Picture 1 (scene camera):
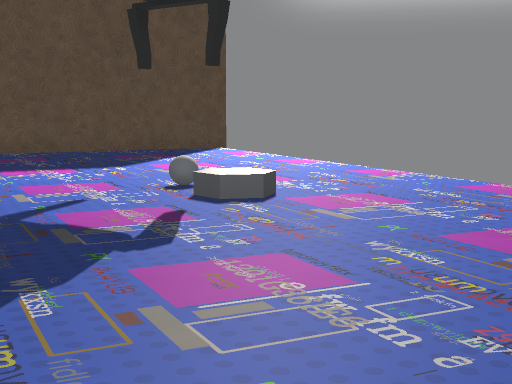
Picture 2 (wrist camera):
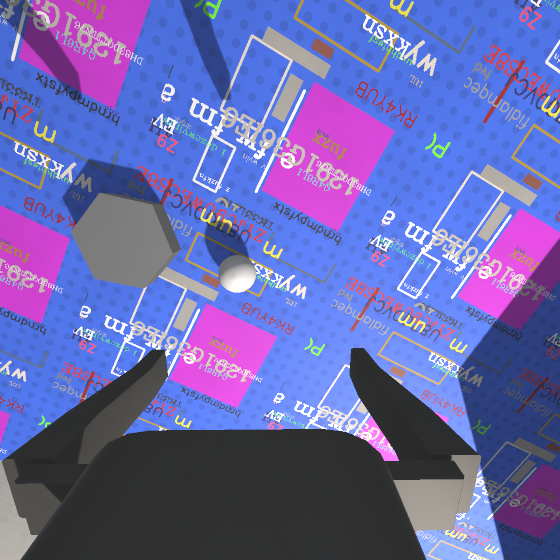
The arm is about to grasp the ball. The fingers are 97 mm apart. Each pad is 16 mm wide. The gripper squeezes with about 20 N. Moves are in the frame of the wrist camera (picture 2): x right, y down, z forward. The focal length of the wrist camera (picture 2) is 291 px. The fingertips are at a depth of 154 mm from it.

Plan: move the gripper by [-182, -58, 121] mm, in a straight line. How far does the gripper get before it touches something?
About 184 mm

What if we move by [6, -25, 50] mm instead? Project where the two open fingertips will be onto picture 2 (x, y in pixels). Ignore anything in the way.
[202, 306] and [341, 305]

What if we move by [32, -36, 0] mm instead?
[227, 295] and [410, 294]
